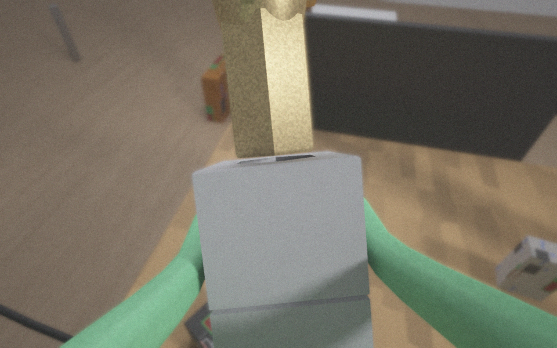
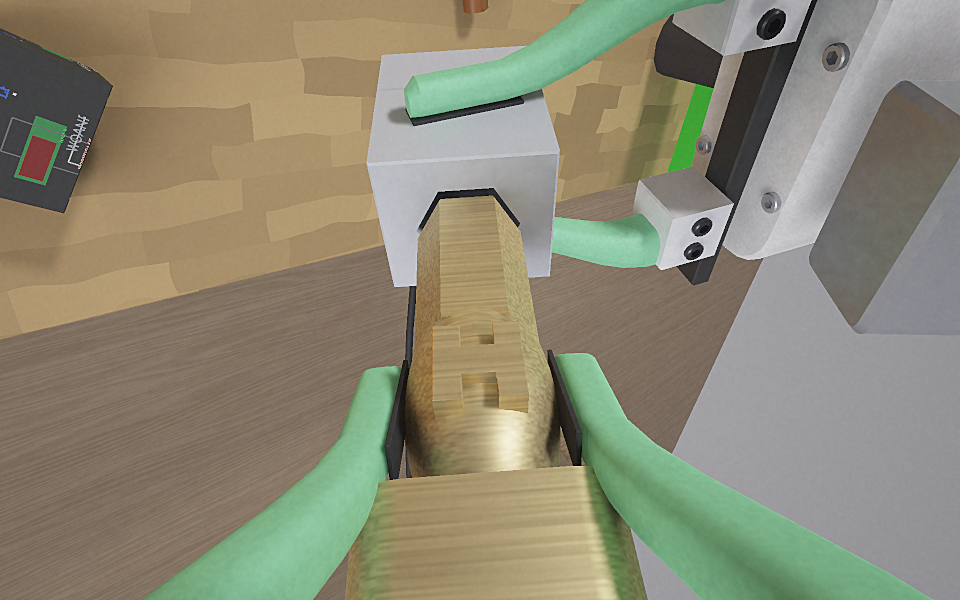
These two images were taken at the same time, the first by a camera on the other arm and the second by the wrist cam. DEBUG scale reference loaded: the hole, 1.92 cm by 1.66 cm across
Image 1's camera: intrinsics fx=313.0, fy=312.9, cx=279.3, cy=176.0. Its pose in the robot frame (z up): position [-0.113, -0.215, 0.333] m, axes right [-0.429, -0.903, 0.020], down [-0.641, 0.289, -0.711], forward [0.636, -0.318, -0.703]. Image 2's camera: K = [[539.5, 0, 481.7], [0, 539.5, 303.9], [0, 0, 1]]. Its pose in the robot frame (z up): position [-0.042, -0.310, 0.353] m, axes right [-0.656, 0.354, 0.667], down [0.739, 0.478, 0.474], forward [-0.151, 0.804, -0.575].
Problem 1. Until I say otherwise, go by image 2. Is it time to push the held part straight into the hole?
Yes. It's lined up and straight, so push it straight in.
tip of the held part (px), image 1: [274, 154]
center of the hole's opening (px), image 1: [275, 159]
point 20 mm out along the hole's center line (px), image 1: [266, 66]
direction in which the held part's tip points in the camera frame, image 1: [0.10, 0.99, 0.11]
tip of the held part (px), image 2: [468, 231]
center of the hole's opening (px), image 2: [468, 227]
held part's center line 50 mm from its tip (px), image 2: [487, 501]
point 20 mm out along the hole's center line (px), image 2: [474, 308]
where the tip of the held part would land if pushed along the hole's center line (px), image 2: [468, 227]
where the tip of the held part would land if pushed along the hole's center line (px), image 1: [275, 159]

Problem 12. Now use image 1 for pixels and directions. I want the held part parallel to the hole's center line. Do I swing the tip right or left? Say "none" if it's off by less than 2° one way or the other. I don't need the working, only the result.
none
